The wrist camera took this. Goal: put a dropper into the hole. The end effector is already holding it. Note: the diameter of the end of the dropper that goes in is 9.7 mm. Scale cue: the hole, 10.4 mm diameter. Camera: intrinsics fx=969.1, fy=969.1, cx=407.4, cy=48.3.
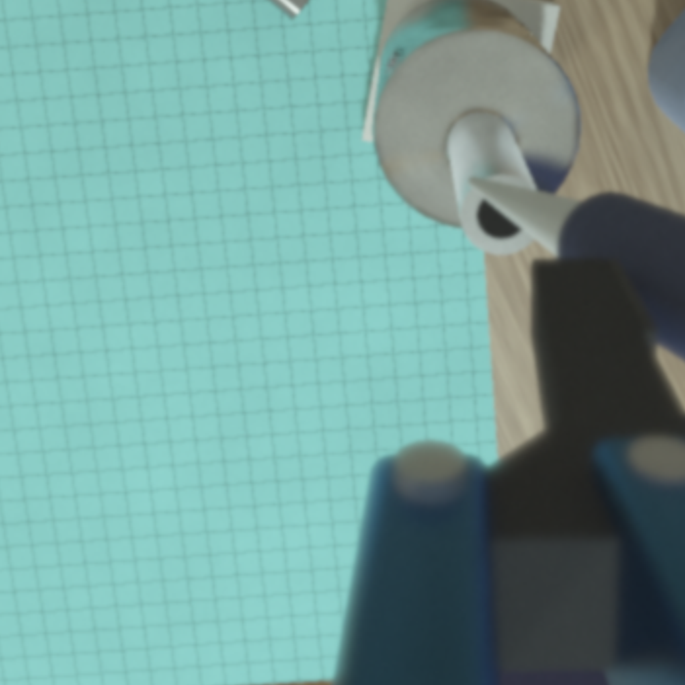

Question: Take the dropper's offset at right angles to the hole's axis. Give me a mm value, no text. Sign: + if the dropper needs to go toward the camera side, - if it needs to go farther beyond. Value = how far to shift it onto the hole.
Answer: -14.5

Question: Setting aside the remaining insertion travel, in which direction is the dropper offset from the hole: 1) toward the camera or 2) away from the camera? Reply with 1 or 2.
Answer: 1

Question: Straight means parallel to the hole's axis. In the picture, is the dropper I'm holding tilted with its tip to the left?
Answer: Yes

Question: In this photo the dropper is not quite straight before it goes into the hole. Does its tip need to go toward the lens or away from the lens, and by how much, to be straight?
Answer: Toward the lens, 5°

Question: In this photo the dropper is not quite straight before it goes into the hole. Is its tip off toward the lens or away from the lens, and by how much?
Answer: Away from the lens, 5°

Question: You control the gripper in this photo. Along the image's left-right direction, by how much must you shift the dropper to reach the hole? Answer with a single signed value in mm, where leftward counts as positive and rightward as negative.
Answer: -3.7 mm

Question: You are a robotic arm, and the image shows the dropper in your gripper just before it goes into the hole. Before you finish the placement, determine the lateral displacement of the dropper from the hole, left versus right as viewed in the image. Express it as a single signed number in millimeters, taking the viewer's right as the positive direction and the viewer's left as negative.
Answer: -3.7 mm

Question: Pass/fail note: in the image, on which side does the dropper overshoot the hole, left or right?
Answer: Left
